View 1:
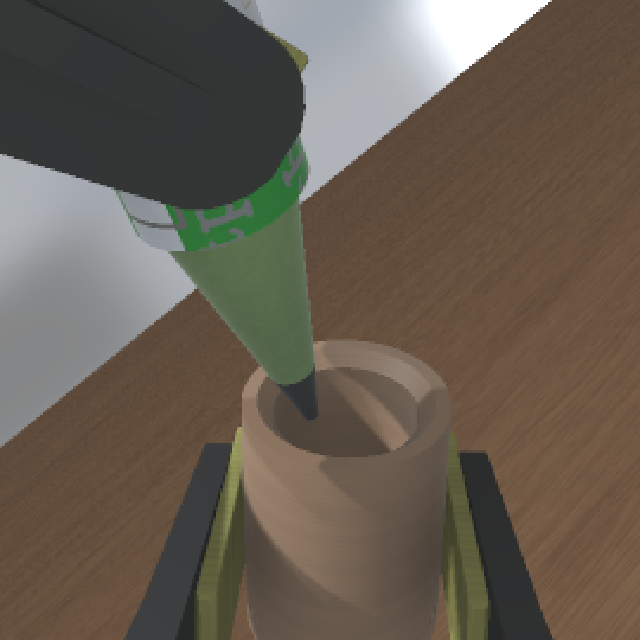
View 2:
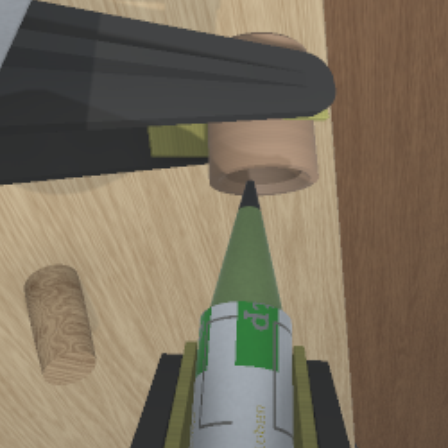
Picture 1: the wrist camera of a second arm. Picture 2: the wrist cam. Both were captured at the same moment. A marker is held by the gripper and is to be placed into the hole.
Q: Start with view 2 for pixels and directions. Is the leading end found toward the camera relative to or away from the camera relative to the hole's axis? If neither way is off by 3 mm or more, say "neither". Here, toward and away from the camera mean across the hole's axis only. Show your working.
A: View 2: leading end at [250, 182], hole at [263, 181]
View 1: leading end at [311, 414], hole at [346, 397]
Let g be the gap along the axis, d the offset away from view 2's camera, and s the offset to the right in view 2
s ≈ -3.0 mm
In view 2 it looks 0.0 mm out along the axis: 0.96 g + 0.28 d = 0.0
In view 1 it looks -3.9 mm across the axis (right is positive): 0.85 d - 0.53 s = -3.9
Solving: g = 1.9 mm, d = -6.5 mm
Final answer: Toward
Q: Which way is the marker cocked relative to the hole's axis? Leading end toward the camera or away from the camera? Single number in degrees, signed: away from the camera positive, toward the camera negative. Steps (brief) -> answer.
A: If it were straight, the marker would be seen about 74° from end-on
It's seen about 54° from end-on
Its back end leans 74 - 54 = 20° toward the camera, so its leading end points away from the camera
Final answer: +20
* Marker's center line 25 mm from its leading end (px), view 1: [242, 243]
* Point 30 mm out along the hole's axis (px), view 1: [352, 156]
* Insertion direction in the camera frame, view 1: [-0.01, 0.94, 0.33]
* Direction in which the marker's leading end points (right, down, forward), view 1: [0.25, 0.81, 0.53]
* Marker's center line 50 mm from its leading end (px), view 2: [242, 430]
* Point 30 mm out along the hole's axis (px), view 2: [272, 320]
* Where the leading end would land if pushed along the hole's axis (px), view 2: [250, 173]
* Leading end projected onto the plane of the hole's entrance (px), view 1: [311, 428]
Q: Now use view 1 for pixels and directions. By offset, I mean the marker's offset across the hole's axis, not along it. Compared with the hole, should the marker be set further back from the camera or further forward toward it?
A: Further back
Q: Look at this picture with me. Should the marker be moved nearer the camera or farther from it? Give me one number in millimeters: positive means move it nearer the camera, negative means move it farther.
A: -5.8 mm
